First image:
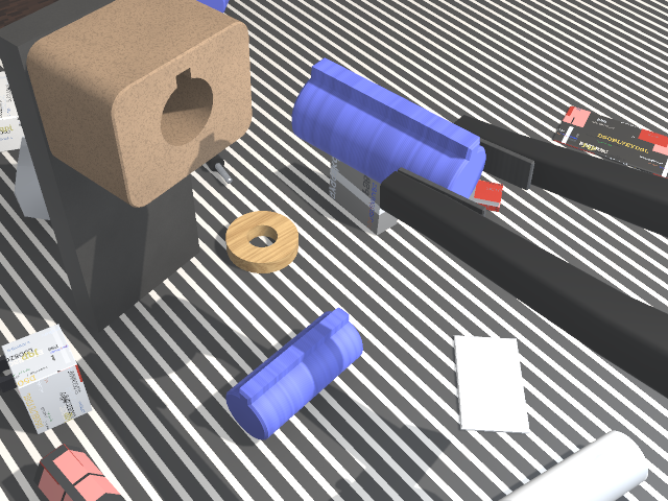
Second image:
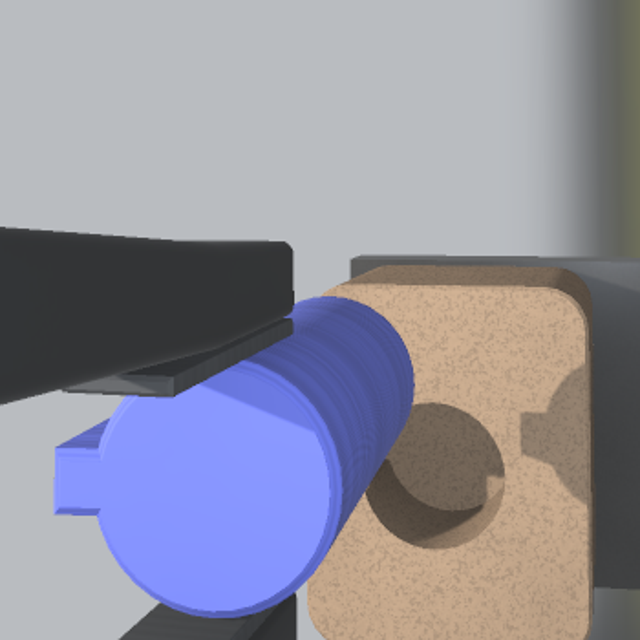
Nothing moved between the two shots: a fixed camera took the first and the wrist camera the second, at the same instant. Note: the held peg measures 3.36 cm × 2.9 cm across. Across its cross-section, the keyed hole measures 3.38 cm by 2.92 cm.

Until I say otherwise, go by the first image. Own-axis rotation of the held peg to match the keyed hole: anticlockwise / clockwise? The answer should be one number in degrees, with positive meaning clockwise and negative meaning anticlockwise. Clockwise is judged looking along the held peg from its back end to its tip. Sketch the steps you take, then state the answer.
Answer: Across its tip, its midline runs from (311, 133) to (315, 68)
Matched to the keyed hole, that would run from (311, 133) to (315, 68)
So it's rolled about 0°
Answer: 0
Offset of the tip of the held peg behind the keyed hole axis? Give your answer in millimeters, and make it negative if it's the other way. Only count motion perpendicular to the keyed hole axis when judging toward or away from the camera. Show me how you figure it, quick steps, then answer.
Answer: The first image: tip at (313, 102), keyed hole at (187, 112)
The second image: tip at (330, 381), keyed hole at (433, 475)
Let g be the gap along the axis, d the offset away from the first image's camera, and s the offset downward in the first image
s ≈ -26.4 mm
In the first image it looks 39.8 mm out along the axis: 0.8 g + 0.6 d + 0.03 s = 39.8
In the second image it looks -4.1 mm out along the axis: 0.29 g - 0.92 d + 0.26 s = -4.1
Solving: g = 42.9 mm, d = 10.5 mm
Answer: 10.5
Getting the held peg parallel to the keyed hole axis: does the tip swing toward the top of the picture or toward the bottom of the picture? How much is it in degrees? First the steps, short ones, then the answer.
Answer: Tip at (313, 102)
50 mm back along its center line: (421, 160)
If it were straight, that would be at (421, 156)
The difference has a component of 3.4 px toward the bottom of the picture
At about 2.79 px/mm, that's 3.4 / 2.79 = 1.2 mm
Its back end leans asin(1.2 / 50) = 1° that way, so its tip points toward the top of the picture
Answer: down, 1°
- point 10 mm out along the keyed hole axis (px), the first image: (205, 122)
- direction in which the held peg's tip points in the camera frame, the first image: [-0.79, -0.49, 0.36]
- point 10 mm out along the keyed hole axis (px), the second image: (425, 489)
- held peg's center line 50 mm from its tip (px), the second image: (256, 449)
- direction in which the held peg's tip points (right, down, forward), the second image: [0.13, 0.07, 0.99]
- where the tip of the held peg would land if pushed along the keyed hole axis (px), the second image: (379, 343)
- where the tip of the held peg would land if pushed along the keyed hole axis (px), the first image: (230, 60)
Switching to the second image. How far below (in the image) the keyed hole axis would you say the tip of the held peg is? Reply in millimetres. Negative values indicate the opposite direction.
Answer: -26.1
